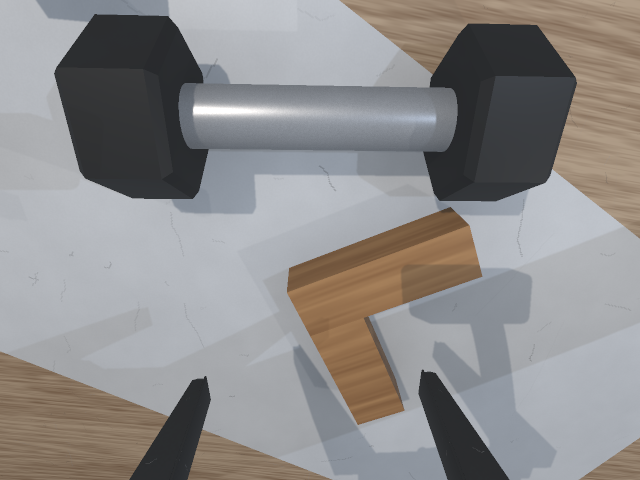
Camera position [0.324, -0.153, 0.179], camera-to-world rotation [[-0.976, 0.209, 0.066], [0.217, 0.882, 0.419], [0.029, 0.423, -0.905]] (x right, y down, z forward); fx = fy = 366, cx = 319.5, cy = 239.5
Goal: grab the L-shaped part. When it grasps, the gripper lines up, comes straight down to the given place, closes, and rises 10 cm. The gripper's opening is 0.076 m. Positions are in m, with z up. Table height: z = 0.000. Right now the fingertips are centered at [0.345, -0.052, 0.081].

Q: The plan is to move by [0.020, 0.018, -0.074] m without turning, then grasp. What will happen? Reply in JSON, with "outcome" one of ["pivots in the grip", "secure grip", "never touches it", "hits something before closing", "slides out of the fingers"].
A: {"outcome": "hits something before closing"}
